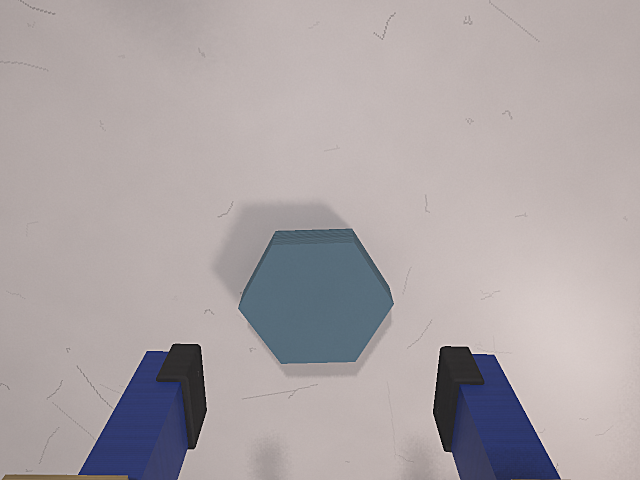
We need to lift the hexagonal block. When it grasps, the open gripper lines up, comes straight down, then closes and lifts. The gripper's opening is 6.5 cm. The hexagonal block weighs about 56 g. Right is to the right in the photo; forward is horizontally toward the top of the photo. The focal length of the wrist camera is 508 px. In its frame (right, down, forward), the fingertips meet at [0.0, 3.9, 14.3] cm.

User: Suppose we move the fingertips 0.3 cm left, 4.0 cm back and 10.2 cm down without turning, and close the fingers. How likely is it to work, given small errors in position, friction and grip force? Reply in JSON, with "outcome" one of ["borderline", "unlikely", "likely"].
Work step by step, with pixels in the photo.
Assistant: Open fingertips: [250, 316] and [381, 317]
Their height above the table: 0.7 cm
Way in: a finger hits the hexagonal block at [386, 308].
Answer: {"outcome": "unlikely"}
